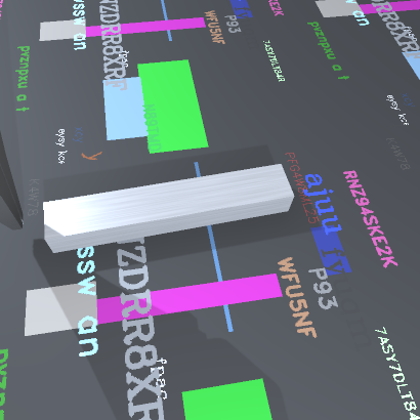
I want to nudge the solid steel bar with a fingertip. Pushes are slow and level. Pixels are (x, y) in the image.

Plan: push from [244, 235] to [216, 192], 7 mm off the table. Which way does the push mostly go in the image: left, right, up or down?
up

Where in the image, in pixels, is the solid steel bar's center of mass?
[170, 206]

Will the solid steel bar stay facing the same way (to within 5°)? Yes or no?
No
